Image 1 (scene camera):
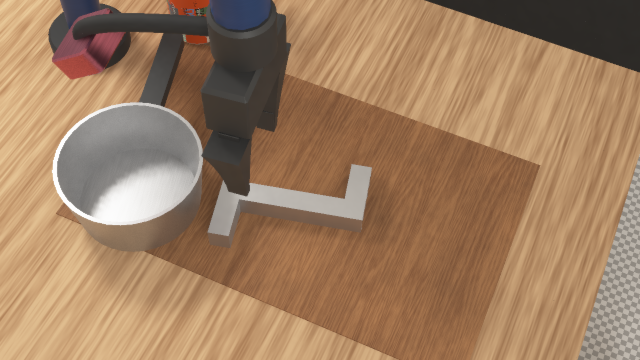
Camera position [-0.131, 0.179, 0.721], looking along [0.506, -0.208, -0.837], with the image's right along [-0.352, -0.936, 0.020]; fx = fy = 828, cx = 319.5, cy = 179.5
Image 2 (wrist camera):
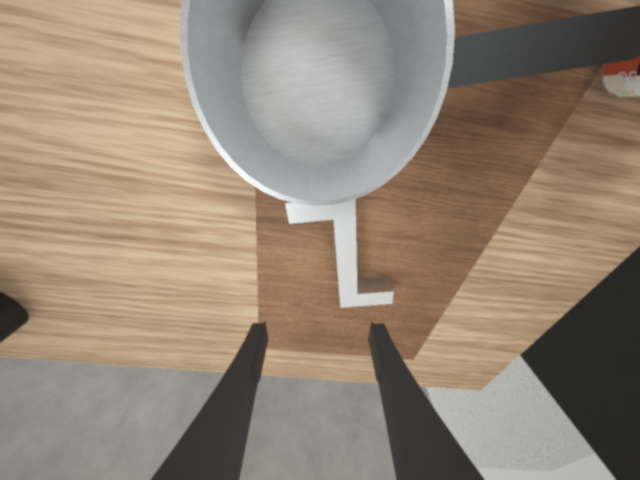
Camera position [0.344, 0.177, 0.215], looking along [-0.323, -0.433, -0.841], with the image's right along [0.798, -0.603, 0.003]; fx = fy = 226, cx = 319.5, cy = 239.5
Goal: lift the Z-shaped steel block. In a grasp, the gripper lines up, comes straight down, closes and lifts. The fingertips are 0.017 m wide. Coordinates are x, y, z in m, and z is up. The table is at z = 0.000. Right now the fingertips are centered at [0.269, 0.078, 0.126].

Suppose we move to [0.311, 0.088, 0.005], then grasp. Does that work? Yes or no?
No
